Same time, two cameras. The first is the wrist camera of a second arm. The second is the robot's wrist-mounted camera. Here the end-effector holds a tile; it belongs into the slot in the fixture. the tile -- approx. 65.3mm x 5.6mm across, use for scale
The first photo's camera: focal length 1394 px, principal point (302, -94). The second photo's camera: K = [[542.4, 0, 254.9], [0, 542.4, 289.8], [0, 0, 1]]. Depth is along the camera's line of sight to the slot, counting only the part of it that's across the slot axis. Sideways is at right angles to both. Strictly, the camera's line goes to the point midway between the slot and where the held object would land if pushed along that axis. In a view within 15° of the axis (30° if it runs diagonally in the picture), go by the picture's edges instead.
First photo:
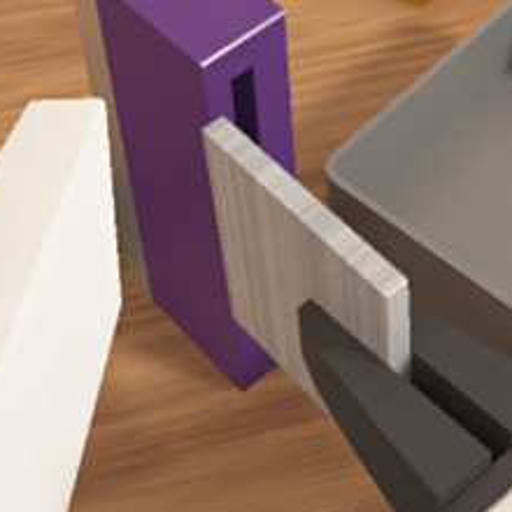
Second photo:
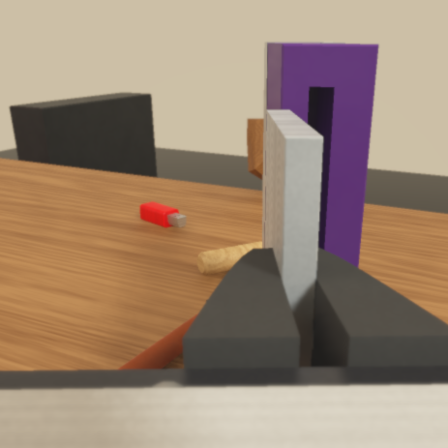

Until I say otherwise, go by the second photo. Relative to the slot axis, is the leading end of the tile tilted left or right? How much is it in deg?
1° right
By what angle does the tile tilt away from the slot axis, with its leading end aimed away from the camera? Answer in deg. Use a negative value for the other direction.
3
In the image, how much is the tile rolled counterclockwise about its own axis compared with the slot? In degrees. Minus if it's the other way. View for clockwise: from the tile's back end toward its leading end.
0
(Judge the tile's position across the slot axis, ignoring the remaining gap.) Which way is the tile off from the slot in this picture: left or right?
left
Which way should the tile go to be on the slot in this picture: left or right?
right
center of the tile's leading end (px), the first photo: (228, 222)
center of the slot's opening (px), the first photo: (251, 172)
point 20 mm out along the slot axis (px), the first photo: (310, 223)
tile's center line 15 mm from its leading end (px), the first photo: (269, 261)
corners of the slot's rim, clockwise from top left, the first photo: (230, 80), (253, 65), (270, 251), (250, 266)
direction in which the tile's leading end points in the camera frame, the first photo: [-0.64, -0.44, 0.63]
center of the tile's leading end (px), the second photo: (275, 238)
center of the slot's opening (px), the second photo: (314, 216)
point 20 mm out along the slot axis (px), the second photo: (328, 241)
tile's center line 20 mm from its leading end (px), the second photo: (280, 263)
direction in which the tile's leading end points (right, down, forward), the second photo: [-0.03, -0.38, 0.93]
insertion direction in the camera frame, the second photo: [-0.06, -0.42, 0.91]
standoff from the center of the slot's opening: 4.1 mm
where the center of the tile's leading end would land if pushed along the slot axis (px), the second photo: (274, 233)
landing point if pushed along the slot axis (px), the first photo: (216, 211)
